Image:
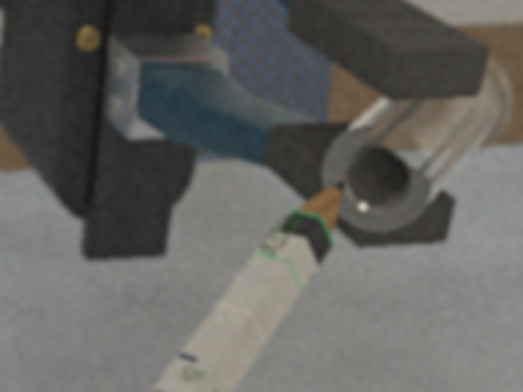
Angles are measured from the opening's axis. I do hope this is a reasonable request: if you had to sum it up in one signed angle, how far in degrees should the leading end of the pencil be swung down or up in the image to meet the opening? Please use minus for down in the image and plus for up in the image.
-8°
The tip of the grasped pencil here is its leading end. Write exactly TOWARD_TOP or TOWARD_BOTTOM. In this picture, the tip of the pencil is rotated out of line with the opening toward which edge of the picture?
TOWARD_TOP
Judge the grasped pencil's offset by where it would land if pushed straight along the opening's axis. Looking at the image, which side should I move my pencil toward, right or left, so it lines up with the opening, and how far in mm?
Right, 3.4 mm
